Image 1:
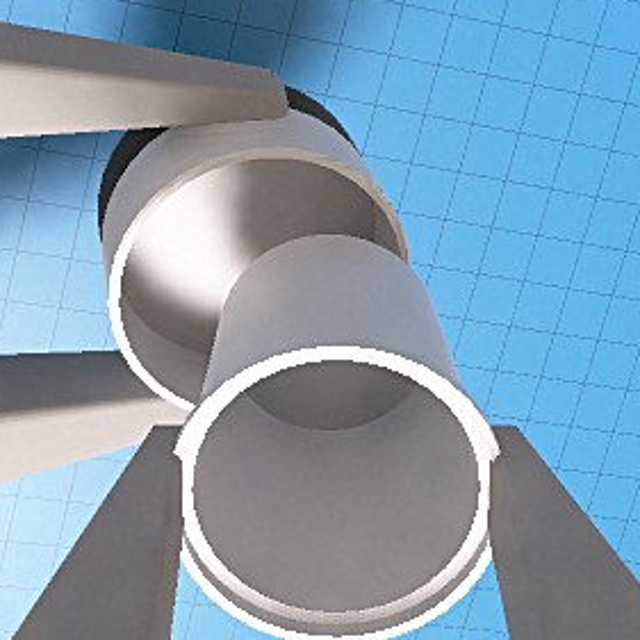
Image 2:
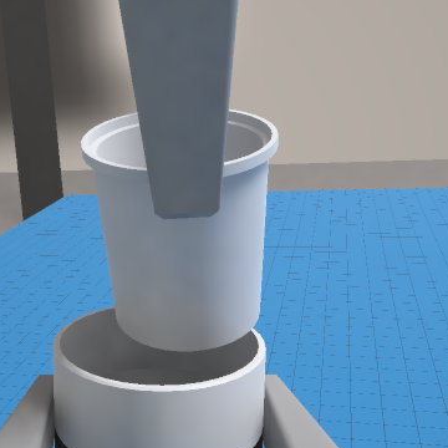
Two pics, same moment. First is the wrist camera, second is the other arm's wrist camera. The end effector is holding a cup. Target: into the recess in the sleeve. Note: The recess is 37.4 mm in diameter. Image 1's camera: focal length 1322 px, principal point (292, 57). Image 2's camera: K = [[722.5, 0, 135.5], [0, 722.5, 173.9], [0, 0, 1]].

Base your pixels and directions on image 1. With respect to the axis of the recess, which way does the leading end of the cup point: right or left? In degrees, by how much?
right, 9 deg
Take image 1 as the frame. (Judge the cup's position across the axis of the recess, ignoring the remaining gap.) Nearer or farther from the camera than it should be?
farther
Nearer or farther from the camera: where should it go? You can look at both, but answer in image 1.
nearer
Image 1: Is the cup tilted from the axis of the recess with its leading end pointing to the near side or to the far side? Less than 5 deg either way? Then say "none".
far side
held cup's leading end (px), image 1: (328, 335)
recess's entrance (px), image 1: (263, 290)
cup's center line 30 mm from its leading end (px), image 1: (334, 465)
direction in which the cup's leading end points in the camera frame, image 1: [0.00, -0.27, 0.96]
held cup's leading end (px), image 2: (187, 308)
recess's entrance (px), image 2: (158, 339)
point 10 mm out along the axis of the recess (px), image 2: (159, 288)
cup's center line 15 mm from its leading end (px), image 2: (183, 241)
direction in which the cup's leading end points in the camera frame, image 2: [0.07, 0.93, 0.37]
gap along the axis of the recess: 3 mm
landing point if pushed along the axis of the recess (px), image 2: (187, 323)
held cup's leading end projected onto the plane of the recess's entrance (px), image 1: (323, 323)
